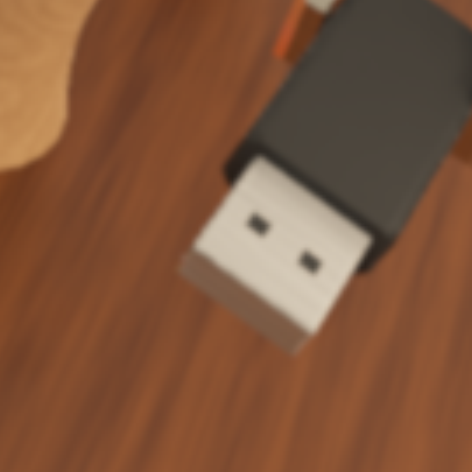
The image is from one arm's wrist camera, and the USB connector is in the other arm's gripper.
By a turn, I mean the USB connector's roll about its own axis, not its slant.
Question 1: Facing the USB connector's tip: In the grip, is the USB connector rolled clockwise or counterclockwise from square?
Clockwise

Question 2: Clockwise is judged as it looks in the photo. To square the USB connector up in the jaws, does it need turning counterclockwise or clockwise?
Counterclockwise
